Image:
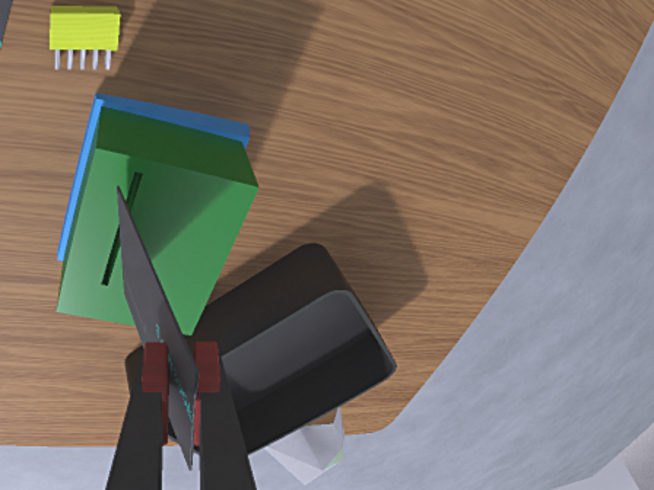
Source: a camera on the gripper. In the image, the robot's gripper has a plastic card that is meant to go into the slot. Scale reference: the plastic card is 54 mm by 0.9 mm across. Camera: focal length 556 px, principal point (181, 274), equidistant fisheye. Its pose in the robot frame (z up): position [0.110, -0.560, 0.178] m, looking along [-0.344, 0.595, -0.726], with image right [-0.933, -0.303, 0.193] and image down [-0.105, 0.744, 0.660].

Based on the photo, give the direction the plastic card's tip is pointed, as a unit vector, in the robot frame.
[0.12, 0.02, -0.99]

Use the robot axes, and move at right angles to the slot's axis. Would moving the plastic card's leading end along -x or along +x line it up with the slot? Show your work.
Move right ≈ -0.6 mm, along [-0.97, -0.23, 0.12]
Move farther from the camera ≈ -1.6 mm, along [-0.22, 0.97, 0.03]
x: -0.6 × -0.97 + -1.6 × -0.22 = 0.9 mm
Answer: +x

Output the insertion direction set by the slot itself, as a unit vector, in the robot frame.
[-0.12, 0.00, -0.99]

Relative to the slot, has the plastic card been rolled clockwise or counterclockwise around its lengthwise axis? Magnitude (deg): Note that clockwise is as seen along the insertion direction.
Counterclockwise, 17 degrees

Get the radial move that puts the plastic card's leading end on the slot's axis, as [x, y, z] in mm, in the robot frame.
[0.9, -1.4, -0.1]

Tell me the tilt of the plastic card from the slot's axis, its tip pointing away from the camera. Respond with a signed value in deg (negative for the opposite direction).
-2

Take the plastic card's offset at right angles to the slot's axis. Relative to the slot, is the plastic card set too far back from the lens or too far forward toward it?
Too far back from the lens, 1.6 mm.

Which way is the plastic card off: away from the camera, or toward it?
away

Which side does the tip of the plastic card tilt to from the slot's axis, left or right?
Left

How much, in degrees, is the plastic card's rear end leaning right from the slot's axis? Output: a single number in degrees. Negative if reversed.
14

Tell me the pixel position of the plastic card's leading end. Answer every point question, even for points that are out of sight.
(121, 243)

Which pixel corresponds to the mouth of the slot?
(120, 232)

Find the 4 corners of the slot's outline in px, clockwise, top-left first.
(134, 171), (142, 173), (107, 286), (100, 284)

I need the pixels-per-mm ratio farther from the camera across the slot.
2.1

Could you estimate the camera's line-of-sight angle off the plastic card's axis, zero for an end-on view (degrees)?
41 degrees

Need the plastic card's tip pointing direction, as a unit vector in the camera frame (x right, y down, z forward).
[-0.31, -0.65, 0.69]

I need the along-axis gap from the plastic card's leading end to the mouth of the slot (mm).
4.8 mm

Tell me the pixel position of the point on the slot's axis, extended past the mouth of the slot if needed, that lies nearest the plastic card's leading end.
(119, 240)

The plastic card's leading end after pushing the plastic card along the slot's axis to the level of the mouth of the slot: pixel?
(121, 236)
